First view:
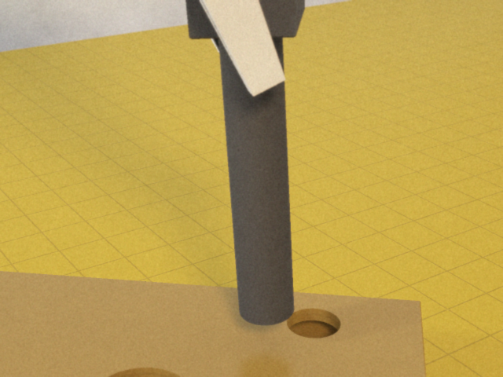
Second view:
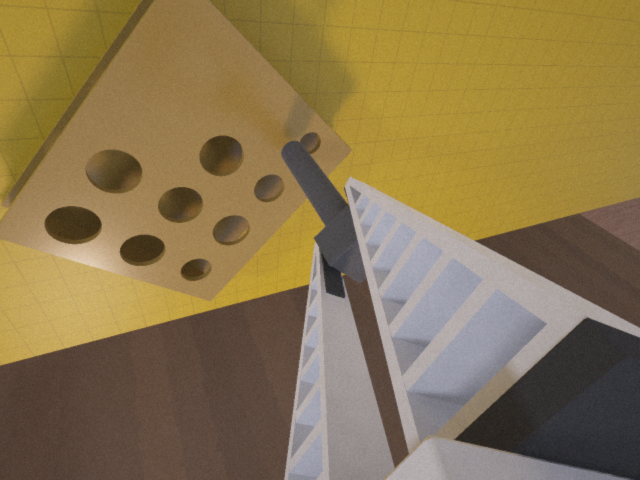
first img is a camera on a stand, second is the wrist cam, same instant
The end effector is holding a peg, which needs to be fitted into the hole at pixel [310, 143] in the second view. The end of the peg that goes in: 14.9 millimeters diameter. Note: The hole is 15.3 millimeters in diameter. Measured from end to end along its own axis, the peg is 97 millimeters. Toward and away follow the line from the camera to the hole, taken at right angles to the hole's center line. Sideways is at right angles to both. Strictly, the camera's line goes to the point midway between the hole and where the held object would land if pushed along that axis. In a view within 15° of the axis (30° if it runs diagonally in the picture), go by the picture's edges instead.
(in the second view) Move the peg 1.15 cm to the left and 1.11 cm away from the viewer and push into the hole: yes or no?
No. That move goes the wrong way. Swing the peg's rear end 3° to the right and 3° away from the viewer, pivoting on its tip. Move the peg 1.15 cm to the right and 1.11 cm away from the viewer. Then slide it straight in.
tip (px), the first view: (266, 309)
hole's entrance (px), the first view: (313, 322)
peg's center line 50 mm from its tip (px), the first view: (256, 138)
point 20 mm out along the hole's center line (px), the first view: (315, 261)
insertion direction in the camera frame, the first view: [0.00, 0.91, 0.41]
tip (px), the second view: (292, 152)
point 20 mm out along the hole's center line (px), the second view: (323, 157)
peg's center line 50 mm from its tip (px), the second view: (323, 196)
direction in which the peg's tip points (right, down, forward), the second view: [-0.37, -0.62, 0.69]
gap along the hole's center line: 0.99 cm
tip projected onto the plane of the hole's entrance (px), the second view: (287, 145)
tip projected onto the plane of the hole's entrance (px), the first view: (266, 340)
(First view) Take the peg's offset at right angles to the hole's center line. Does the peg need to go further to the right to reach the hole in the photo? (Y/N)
Y
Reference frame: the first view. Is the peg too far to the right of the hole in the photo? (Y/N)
N
